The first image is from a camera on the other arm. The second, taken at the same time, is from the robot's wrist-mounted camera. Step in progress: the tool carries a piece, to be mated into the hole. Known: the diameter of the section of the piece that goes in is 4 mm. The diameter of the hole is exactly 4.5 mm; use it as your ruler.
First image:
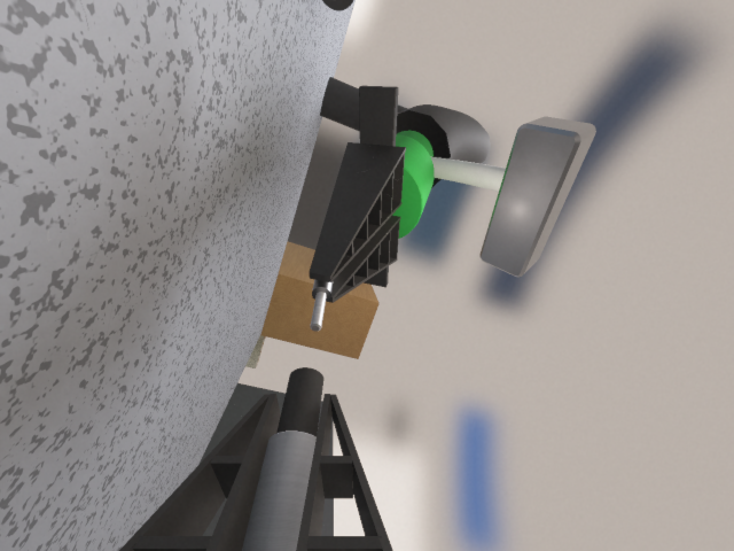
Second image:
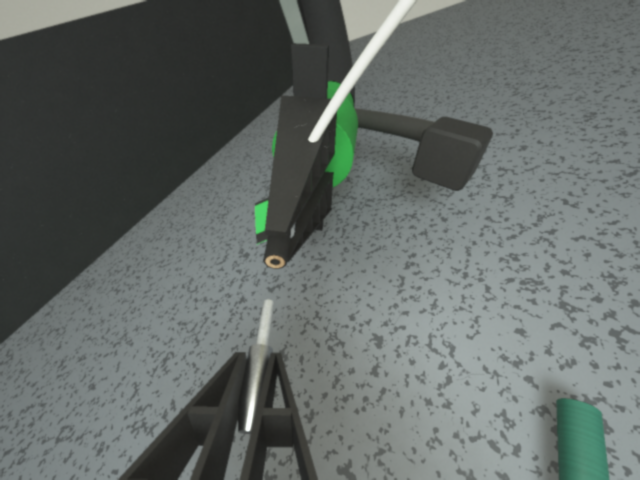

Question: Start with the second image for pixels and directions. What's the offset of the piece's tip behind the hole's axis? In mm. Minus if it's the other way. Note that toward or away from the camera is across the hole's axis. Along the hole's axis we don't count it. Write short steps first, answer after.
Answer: The second image: tip at [269, 301], hole at [275, 261]
The first image: tip at [315, 328], hole at [307, 376]
Let g be the gap along the axis, d the offset away from the second image's camera, and s the offset to the right in the second image
s ≈ 0.2 mm
In the second image it looks 14.7 mm out along the axis: 0.77 g + 0.64 d = 14.7
In the first image it looks 16.2 mm out along the axis: 0.84 g - 0.22 d + 0.49 s = 16.2
Solving: g = 19.2 mm, d = -0.1 mm
Final answer: -0.1
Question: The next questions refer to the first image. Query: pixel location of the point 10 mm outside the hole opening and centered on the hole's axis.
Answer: [311, 350]
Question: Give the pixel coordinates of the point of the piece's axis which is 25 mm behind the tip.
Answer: [323, 283]
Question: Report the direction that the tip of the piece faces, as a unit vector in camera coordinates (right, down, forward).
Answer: [0.00, 0.62, -0.79]
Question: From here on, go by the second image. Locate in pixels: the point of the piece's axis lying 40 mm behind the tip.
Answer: [247, 431]
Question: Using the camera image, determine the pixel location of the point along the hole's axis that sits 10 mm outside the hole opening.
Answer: [271, 281]
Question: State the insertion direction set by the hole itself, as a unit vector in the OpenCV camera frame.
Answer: [0.01, -0.71, 0.71]
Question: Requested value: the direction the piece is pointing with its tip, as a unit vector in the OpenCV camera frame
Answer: [0.01, -0.71, 0.71]
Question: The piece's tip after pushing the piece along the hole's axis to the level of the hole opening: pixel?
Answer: [275, 261]
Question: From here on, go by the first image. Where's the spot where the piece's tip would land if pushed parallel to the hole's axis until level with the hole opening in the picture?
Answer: [307, 376]
